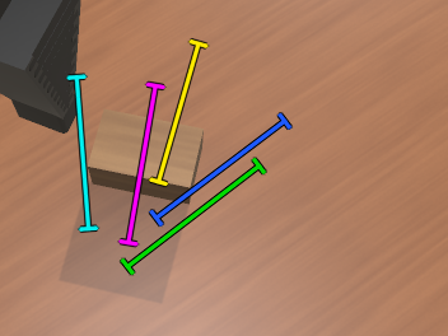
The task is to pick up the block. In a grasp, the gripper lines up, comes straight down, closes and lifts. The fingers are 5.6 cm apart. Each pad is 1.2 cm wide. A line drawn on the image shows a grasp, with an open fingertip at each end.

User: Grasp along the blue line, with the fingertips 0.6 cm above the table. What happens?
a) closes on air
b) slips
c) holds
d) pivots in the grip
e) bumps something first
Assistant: b
